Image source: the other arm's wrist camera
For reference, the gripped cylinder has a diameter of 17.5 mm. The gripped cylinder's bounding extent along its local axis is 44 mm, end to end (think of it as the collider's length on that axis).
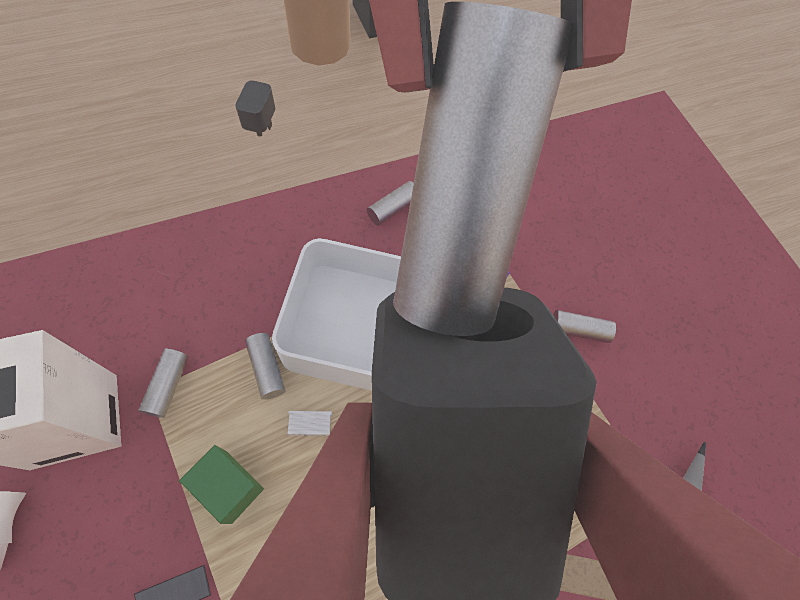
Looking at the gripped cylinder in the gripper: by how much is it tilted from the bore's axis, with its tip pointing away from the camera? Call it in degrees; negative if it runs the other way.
1.5
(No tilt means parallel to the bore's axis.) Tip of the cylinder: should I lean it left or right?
Right.
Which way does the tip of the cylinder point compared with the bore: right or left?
Left
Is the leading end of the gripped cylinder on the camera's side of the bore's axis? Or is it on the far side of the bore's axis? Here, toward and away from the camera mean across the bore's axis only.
Camera's side
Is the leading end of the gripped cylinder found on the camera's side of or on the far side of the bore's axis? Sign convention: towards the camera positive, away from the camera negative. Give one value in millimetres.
1
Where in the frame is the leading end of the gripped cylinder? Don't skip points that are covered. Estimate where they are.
(443, 309)
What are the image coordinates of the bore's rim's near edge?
(481, 341)
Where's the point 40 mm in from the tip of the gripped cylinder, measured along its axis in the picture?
(500, 52)
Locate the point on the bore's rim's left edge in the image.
(428, 314)
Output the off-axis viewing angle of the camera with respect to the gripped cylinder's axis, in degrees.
64.9°
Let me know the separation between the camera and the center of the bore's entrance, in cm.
8.9 cm
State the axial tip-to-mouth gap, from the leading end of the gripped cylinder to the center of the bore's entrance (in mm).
2 mm
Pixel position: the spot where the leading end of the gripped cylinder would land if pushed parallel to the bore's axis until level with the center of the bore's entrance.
(443, 319)
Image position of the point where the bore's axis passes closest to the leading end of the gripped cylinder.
(480, 308)
